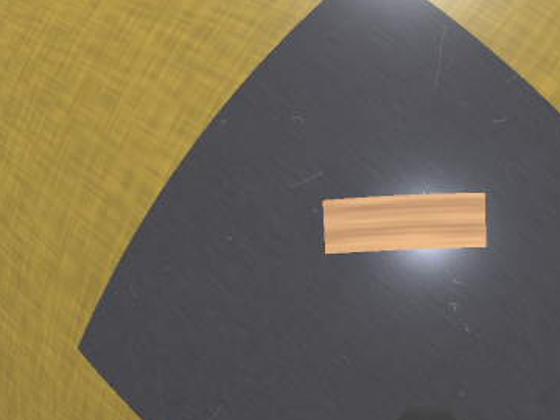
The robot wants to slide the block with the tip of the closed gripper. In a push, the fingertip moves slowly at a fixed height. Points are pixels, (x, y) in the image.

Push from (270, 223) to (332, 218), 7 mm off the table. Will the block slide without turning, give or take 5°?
Yes.
